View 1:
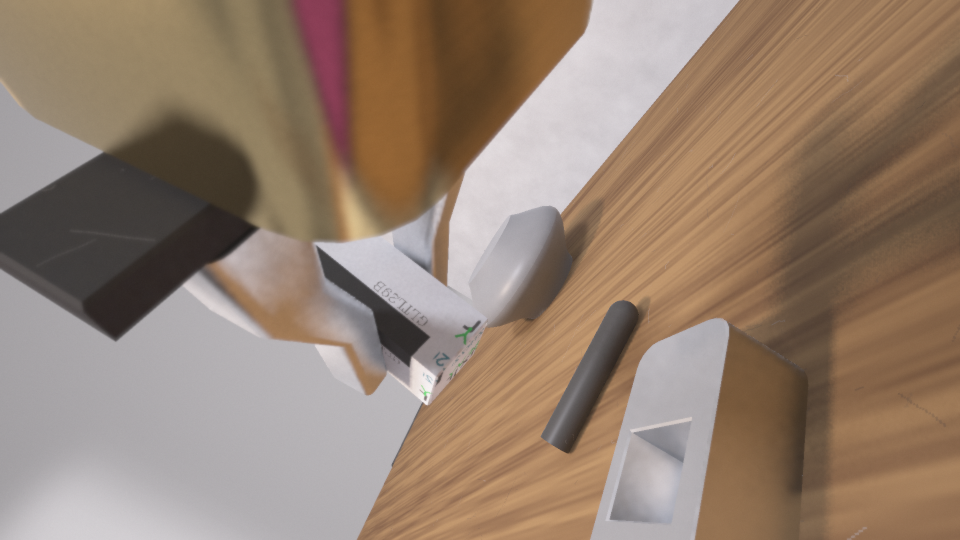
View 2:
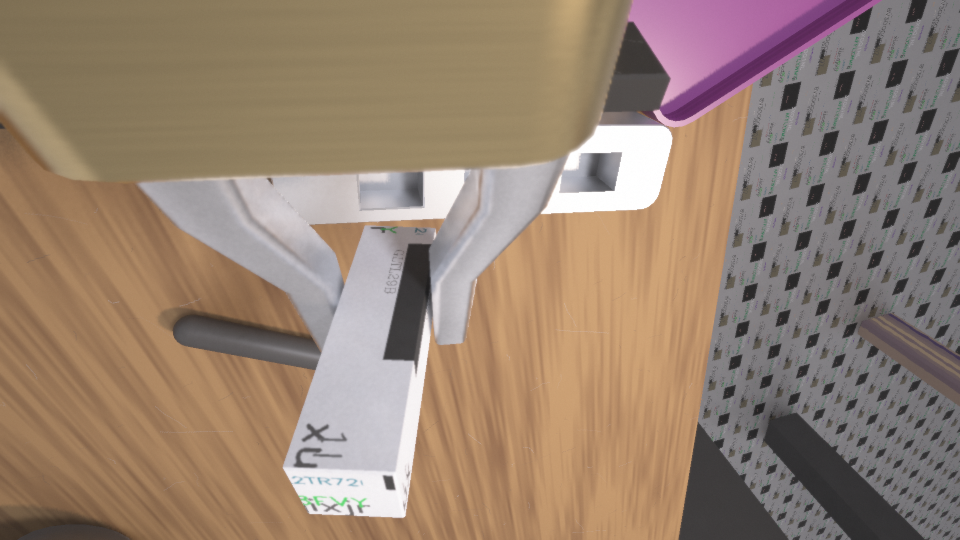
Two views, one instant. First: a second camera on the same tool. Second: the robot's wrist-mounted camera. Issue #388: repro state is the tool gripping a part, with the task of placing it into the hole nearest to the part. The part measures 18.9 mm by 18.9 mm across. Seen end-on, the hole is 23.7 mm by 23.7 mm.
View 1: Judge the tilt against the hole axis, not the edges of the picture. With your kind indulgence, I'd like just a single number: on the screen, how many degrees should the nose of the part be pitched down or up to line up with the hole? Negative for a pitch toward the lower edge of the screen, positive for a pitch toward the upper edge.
+8°

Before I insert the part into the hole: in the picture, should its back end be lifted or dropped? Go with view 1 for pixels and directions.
Dropped

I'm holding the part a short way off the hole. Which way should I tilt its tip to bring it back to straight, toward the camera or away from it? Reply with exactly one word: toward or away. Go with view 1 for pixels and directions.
away

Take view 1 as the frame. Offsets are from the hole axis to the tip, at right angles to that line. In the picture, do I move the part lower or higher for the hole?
Move it higher in the picture.

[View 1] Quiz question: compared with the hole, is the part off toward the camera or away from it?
Away from it

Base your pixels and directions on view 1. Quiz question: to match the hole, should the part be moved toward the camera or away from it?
Toward it
